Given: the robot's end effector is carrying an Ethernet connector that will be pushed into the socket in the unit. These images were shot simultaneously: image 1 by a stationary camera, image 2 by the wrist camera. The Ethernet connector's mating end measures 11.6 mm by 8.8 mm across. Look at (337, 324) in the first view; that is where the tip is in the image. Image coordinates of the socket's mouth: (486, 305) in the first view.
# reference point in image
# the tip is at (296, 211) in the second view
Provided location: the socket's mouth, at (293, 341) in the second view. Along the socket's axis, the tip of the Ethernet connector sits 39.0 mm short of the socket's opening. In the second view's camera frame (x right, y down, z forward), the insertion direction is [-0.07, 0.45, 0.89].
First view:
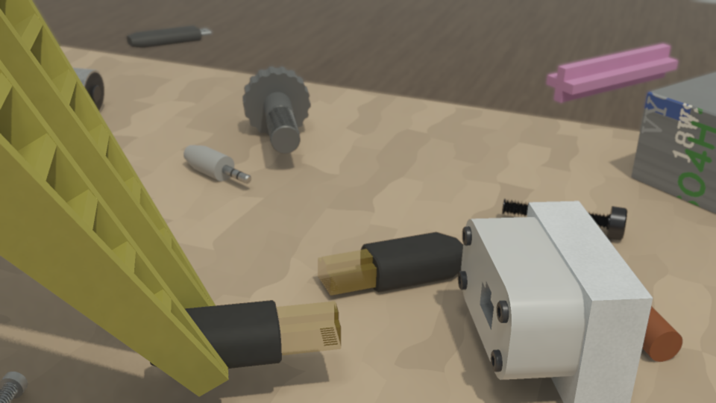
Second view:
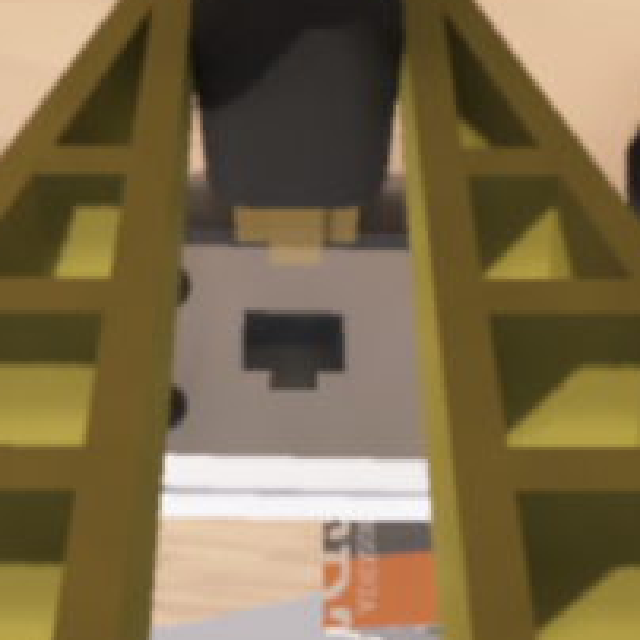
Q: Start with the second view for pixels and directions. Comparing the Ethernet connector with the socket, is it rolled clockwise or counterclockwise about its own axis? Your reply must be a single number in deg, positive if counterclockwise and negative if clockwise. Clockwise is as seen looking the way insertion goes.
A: 0
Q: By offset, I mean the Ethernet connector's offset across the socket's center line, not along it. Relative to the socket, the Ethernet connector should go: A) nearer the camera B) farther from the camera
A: A
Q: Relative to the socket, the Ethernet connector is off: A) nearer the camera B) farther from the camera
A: B
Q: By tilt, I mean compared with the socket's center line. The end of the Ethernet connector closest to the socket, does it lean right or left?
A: It leans right.
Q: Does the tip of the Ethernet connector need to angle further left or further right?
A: Further left
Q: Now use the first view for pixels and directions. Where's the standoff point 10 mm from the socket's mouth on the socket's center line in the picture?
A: (448, 307)
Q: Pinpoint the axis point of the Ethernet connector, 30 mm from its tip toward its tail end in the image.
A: (217, 337)
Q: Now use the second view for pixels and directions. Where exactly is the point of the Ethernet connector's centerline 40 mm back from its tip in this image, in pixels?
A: (296, 24)
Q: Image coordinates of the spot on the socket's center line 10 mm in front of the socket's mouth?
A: (299, 317)
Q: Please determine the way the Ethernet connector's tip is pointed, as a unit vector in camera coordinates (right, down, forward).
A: [0.00, 0.47, 0.88]
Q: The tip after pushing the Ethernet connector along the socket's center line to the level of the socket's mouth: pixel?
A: (273, 322)
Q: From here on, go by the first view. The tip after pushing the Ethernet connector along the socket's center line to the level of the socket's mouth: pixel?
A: (488, 318)
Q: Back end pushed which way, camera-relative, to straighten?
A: Away from the camera.
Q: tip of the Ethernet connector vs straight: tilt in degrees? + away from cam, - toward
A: +2°
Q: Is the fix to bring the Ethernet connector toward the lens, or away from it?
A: Away from the lens, 1 mm.
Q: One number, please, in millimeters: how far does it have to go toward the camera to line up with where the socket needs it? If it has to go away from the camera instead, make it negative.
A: -1 mm
